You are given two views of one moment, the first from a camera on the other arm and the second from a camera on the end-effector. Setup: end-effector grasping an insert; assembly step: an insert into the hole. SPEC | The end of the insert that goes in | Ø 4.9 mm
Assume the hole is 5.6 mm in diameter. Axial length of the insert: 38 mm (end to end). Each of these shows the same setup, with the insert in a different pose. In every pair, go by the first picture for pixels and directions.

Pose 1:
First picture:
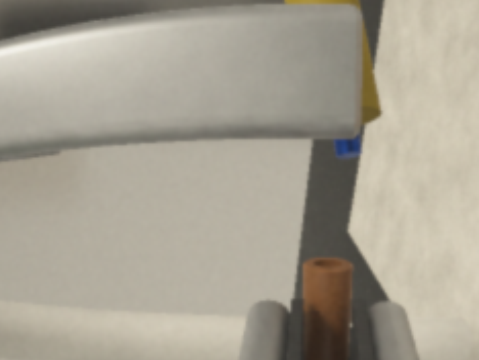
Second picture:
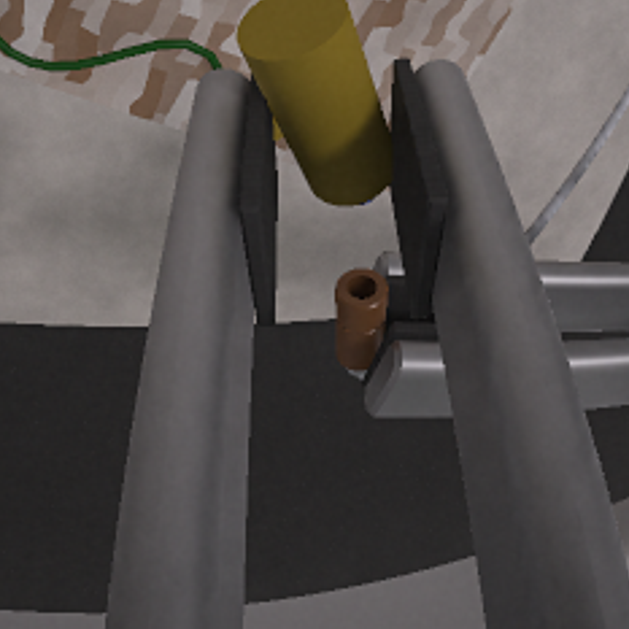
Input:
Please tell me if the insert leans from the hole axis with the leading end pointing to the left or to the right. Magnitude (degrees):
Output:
10 deg right
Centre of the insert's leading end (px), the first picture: (349, 155)
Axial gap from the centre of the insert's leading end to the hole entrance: 21.1 mm

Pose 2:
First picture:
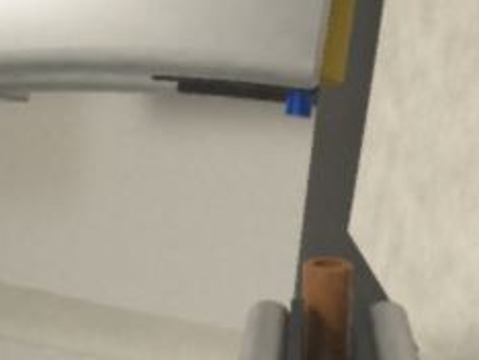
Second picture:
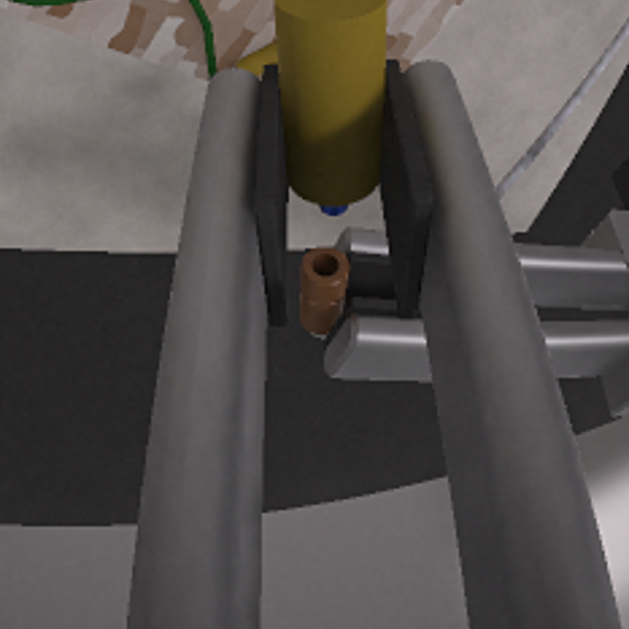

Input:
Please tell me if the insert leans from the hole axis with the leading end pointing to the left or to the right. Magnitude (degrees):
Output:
8 deg left
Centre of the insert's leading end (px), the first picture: (297, 116)
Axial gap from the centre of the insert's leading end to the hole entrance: 28.3 mm

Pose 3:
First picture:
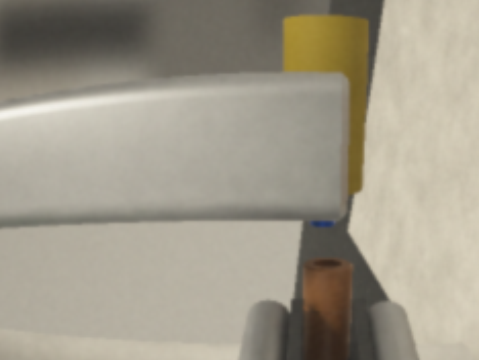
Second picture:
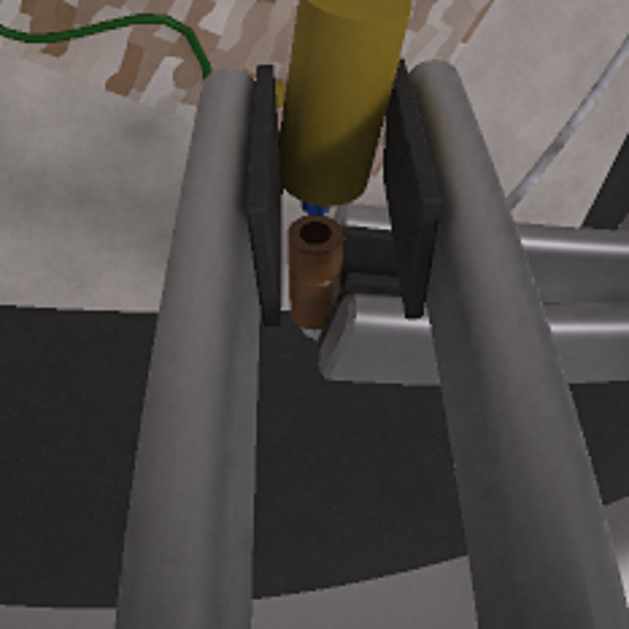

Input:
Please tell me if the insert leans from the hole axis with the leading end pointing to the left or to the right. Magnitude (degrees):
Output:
0 deg
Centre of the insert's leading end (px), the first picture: (322, 223)
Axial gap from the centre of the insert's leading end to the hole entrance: 7.9 mm

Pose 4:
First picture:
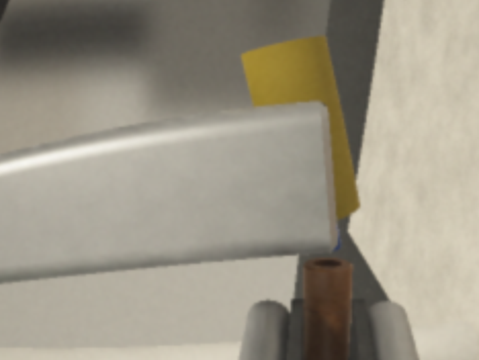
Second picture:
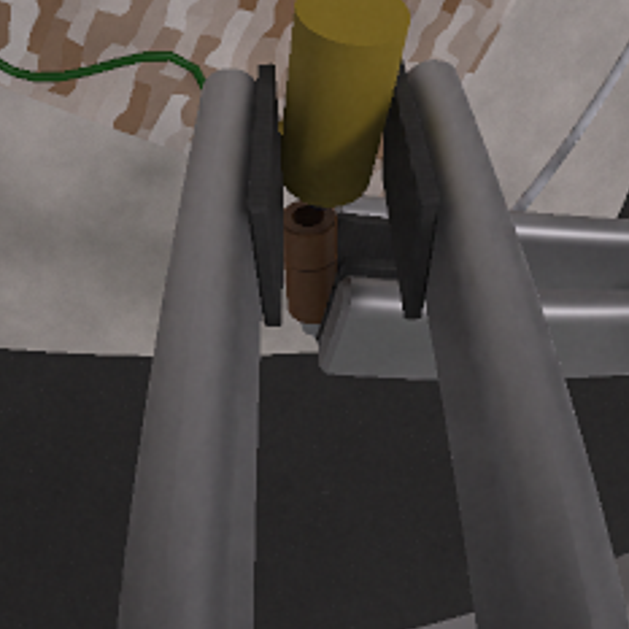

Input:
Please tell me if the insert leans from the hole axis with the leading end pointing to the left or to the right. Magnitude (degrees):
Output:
12 deg right
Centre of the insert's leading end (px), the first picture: (328, 247)
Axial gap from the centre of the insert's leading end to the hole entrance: 3.6 mm
